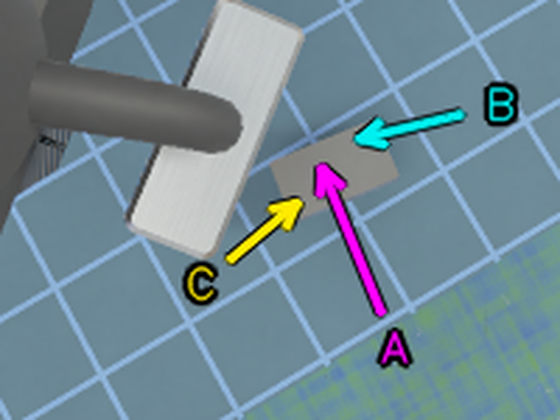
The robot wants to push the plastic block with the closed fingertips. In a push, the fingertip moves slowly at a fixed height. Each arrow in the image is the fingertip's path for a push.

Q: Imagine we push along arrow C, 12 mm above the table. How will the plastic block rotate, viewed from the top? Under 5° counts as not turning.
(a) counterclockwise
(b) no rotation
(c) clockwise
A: b
